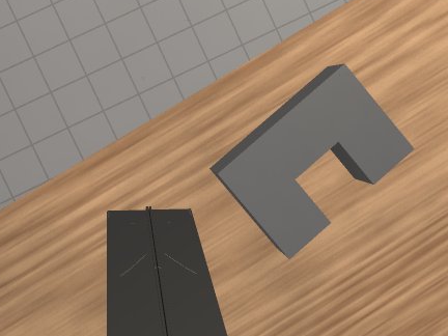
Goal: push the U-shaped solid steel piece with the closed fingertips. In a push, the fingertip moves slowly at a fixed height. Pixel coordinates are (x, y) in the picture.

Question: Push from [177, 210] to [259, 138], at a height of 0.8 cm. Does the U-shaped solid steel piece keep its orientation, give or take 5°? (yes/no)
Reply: no
